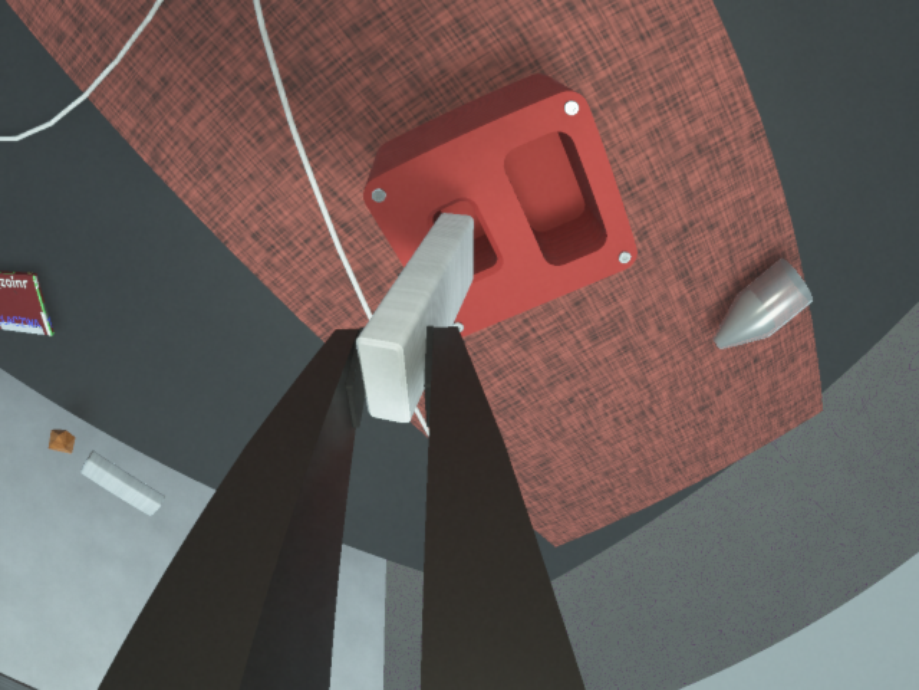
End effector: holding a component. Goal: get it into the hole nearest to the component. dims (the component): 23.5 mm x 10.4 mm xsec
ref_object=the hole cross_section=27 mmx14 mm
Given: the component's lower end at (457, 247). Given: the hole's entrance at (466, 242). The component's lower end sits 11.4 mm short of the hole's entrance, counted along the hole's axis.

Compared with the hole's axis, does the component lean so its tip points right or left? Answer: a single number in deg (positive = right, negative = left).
+18
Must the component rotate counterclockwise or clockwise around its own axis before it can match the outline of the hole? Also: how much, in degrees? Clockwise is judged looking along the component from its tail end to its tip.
25° counterclockwise
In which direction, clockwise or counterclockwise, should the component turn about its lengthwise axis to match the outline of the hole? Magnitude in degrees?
25° counterclockwise
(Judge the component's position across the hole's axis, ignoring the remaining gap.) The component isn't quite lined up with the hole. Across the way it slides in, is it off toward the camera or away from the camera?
toward
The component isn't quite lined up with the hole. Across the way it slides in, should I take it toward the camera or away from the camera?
away
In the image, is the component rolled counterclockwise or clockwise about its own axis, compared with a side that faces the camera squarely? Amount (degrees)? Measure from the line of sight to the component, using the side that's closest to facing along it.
26° counterclockwise
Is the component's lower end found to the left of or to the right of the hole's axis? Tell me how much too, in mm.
2.9 mm left
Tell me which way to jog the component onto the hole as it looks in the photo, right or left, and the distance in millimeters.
Right, 2.9 millimeters
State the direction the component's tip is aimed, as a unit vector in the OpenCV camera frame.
[0.25, -0.61, 0.75]
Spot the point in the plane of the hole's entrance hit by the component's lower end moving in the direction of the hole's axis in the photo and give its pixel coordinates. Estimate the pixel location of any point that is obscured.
(455, 232)
